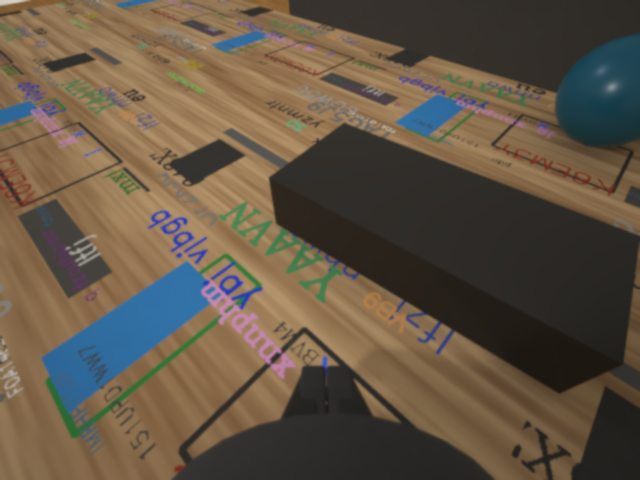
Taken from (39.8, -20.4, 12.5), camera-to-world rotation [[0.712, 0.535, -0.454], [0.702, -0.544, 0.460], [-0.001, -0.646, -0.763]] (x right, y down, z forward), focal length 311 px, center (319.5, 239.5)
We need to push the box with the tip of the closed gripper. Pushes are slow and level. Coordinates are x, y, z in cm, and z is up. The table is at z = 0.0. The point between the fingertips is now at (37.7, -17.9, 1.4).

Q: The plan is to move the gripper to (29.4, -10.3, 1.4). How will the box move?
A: It slides, and turns clockwise by about 25° (seen from above).
